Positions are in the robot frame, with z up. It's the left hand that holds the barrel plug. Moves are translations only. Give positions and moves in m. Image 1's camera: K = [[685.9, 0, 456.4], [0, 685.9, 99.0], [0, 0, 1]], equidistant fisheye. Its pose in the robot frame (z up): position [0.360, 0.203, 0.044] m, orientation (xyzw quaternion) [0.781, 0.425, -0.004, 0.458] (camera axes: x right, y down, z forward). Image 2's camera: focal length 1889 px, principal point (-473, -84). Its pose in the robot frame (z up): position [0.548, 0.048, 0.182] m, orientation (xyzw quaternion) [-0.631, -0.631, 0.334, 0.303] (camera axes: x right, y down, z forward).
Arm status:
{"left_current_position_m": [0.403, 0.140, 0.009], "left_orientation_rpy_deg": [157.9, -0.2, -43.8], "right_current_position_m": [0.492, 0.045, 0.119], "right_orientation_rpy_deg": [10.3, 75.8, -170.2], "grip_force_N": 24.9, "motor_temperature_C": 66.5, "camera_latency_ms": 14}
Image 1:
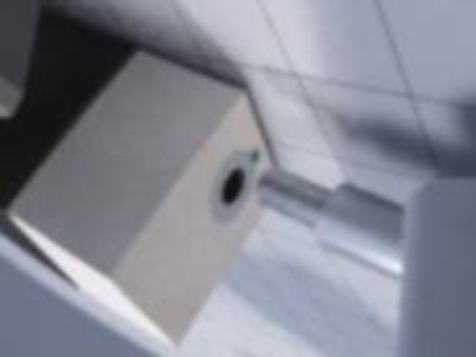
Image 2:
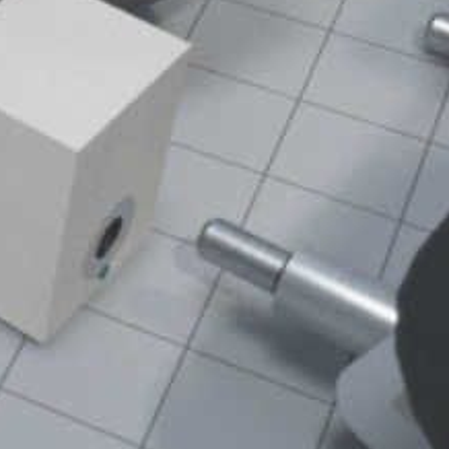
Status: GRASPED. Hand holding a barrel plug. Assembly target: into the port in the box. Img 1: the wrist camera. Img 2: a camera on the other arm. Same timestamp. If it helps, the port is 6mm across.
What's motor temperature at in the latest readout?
66.5 C
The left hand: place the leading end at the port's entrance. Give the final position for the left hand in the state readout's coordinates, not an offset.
[0.403, 0.129, 0.008]
